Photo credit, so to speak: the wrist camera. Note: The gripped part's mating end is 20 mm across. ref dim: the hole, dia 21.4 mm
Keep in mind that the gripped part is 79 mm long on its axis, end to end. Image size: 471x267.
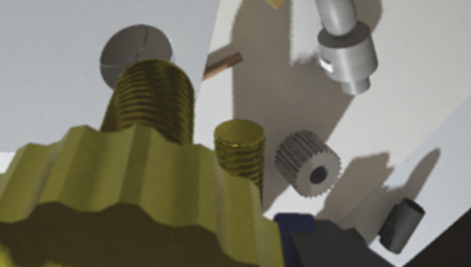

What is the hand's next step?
Tilt the gripped part's rear end 23° right, pivoting on its leading end. Move the gripped part 1.5 mm right and 1.7 mm toward the top of the picture. Then slide it straight in.
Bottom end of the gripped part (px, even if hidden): [154, 93]
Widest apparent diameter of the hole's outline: 78 px
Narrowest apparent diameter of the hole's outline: 69 px
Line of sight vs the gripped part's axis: 25°
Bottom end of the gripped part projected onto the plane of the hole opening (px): [132, 67]
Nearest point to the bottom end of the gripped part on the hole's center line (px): [160, 87]
